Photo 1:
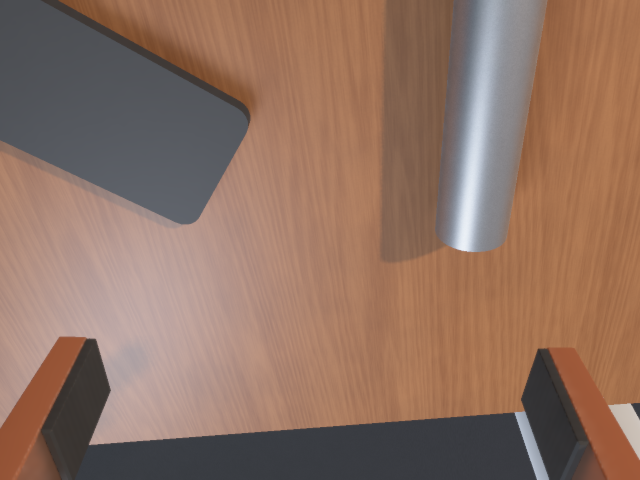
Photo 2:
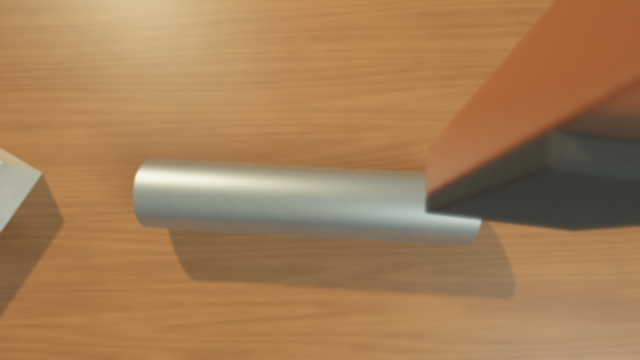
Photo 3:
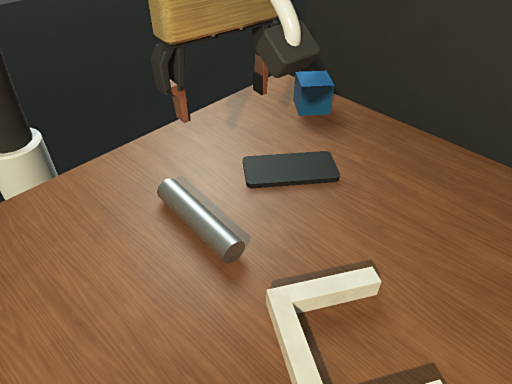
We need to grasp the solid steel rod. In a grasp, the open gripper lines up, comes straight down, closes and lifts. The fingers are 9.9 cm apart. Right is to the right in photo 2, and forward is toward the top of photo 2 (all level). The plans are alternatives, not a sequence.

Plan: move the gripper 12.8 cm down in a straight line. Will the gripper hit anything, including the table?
Yes.

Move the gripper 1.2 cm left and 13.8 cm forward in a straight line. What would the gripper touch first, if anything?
Nothing

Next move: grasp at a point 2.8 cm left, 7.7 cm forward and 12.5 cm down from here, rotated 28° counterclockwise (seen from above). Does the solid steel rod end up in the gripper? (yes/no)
no

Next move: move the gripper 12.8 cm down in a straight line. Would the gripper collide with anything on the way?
Yes.

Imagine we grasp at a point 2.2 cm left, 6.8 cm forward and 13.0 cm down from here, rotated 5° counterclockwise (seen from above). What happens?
It's held firmly, and lifts cleanly.

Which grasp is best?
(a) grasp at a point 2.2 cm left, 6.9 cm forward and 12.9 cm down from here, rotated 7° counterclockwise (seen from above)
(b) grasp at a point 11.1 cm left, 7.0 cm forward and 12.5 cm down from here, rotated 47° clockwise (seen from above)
(a)

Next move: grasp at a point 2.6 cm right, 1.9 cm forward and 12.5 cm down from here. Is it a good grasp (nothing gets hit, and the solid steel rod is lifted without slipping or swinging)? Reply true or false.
false

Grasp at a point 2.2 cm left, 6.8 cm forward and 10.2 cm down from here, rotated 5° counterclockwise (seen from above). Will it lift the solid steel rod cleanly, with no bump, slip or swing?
No

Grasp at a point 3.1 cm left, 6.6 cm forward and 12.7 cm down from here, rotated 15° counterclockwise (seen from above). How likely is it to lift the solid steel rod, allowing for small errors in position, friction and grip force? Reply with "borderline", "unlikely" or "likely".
borderline

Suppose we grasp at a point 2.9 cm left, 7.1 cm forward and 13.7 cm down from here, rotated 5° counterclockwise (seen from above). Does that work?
Yes

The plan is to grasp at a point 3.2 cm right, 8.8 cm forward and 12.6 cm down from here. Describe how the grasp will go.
It swings in the fingers, since they grip too far from its center of mass.

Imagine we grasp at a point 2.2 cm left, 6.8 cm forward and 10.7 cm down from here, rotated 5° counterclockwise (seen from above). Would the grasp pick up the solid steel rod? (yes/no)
no
